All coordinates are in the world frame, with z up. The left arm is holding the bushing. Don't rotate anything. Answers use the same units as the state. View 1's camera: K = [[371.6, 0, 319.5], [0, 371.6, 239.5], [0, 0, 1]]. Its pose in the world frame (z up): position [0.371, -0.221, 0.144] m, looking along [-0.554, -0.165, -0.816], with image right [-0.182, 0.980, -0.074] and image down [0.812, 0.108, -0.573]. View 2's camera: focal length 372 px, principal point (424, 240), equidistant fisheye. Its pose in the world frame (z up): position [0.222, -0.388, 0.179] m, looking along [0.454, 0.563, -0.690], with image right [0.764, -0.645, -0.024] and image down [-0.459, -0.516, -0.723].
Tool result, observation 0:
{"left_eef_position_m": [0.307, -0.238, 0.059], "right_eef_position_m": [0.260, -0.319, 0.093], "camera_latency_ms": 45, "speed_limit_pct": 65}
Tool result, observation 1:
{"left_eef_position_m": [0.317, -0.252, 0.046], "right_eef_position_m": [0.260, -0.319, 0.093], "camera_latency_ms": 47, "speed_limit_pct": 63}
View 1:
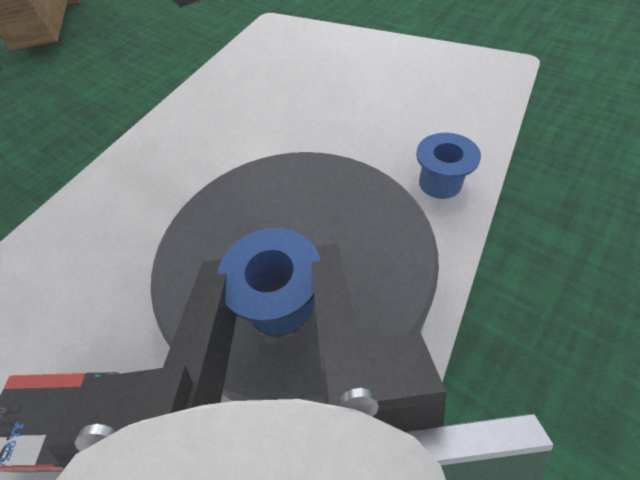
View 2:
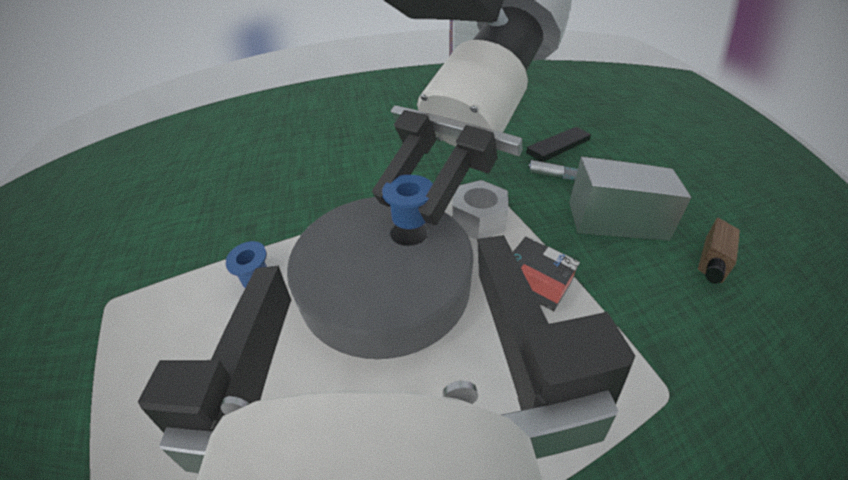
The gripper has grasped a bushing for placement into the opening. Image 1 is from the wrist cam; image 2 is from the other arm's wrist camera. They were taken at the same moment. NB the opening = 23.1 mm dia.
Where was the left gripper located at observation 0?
[0.307, -0.238, 0.059]
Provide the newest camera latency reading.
47 ms
